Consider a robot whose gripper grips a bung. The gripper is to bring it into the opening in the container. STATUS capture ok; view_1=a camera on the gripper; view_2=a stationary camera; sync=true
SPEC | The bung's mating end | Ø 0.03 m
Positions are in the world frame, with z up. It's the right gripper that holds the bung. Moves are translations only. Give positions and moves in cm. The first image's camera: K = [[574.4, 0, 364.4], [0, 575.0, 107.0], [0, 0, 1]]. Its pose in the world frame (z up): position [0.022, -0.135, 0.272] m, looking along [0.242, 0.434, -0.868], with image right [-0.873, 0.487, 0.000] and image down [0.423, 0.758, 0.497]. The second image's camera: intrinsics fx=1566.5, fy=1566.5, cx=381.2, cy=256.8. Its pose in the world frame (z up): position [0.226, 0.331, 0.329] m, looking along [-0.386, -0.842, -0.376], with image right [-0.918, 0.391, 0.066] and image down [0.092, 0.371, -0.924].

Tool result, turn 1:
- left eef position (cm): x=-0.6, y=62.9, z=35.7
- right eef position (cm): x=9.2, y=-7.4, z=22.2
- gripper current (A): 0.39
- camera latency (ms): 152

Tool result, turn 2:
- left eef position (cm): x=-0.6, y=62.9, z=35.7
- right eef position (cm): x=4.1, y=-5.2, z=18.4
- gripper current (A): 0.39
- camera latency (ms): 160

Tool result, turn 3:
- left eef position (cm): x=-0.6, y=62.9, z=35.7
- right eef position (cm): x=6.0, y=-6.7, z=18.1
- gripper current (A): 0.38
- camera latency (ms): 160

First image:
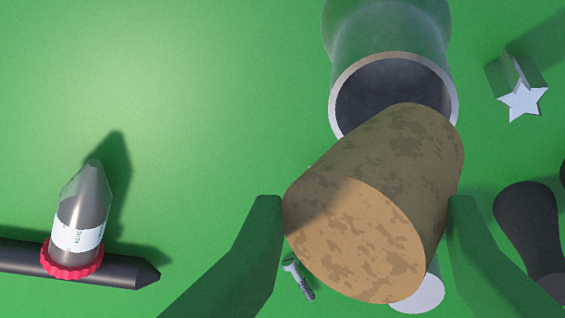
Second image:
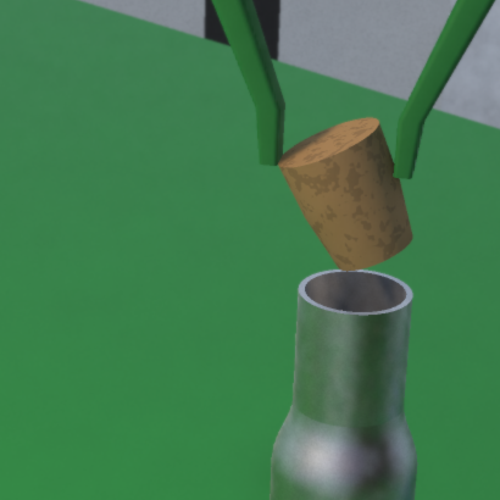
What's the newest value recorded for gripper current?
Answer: 0.38 A
